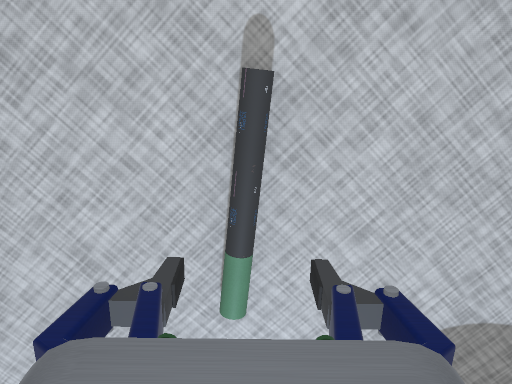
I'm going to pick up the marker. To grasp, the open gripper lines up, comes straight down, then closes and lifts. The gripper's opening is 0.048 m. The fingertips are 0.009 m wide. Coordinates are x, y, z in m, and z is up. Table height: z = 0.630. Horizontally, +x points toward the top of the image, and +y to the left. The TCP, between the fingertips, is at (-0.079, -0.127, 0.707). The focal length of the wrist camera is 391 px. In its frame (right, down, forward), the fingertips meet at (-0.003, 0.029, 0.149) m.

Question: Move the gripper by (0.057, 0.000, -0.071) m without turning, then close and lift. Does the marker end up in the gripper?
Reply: Yes
